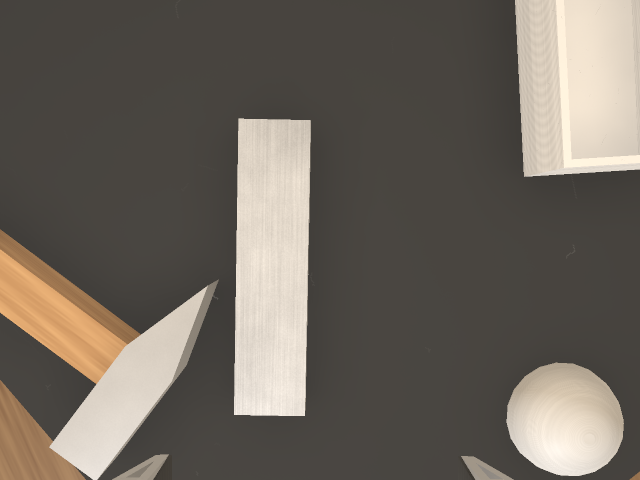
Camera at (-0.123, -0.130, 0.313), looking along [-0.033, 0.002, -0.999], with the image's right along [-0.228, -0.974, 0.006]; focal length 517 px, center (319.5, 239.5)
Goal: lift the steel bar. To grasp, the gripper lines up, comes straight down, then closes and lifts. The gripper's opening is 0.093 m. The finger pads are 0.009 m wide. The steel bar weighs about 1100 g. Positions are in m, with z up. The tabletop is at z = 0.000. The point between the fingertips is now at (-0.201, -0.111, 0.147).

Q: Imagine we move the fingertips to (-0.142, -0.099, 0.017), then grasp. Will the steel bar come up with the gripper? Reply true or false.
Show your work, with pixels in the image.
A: Open fingertips: (190, 267) and (352, 268)
Their height above the table: 0.017 m
Way in: clear.
The fingers overlap it by 0.004 m from their tips.
Width at the pads: 0.039 m
Once gripped, the pads press on it head-on.
Weight: about 1100 g
Center of mass: (273, 267), 0.001 m horizontally from the middle of where it's gripped
The pads can hold that.
Answer: true

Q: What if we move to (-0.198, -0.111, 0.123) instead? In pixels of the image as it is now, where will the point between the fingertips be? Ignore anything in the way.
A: (313, 431)

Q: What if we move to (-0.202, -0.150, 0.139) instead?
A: (428, 435)

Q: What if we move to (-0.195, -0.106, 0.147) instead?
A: (295, 455)

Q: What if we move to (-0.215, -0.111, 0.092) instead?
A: (323, 440)

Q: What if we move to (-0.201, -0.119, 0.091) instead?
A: (333, 402)

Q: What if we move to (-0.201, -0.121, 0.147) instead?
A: (343, 461)
